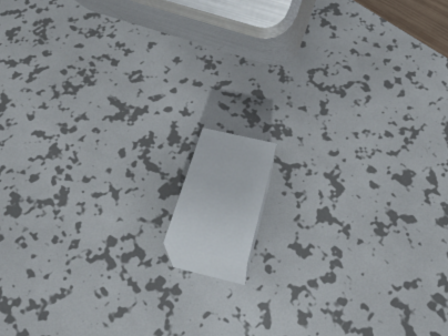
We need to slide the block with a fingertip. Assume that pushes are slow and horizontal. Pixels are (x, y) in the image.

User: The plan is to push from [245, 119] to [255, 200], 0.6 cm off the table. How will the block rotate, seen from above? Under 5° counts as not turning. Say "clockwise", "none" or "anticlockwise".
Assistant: clockwise
